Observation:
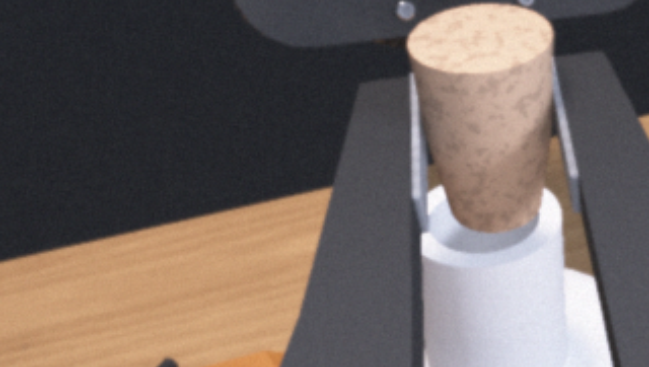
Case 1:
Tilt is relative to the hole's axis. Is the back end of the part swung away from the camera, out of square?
No
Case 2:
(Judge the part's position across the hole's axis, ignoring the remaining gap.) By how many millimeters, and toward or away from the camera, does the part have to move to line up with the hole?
8.5 mm away from the camera.
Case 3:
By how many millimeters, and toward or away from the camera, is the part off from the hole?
8.5 mm toward the camera.
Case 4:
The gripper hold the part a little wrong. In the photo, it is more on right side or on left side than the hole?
Right side
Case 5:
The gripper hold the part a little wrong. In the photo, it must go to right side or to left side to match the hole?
Left side
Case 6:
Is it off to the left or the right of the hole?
right
